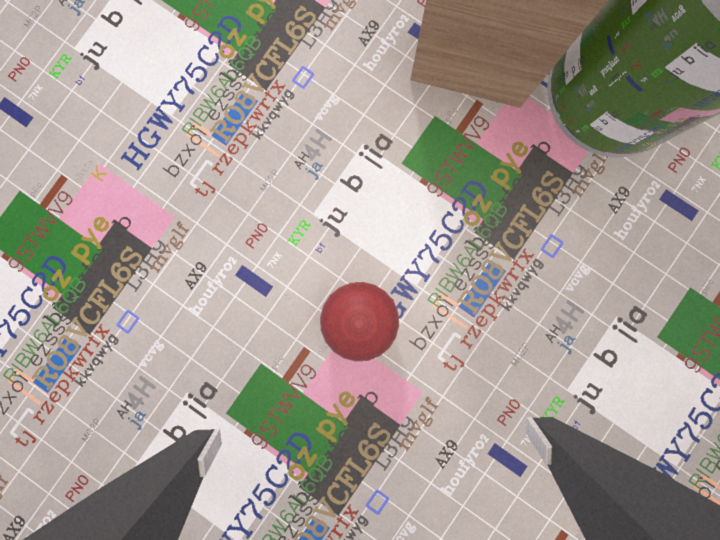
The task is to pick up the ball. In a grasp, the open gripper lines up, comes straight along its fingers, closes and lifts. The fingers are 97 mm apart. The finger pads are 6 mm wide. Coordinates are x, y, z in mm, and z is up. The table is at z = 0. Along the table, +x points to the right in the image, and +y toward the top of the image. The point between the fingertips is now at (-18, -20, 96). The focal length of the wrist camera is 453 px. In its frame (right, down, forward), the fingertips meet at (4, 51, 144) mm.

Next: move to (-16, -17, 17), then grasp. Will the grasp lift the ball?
No

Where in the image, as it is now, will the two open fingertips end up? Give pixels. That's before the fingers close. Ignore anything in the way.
(276, 380) and (473, 372)

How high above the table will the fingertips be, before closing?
17 mm

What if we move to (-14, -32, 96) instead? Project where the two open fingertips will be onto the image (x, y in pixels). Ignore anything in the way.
(232, 475) and (538, 465)

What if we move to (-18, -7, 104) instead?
(213, 402) and (534, 390)

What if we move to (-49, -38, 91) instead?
(129, 489) and (425, 478)
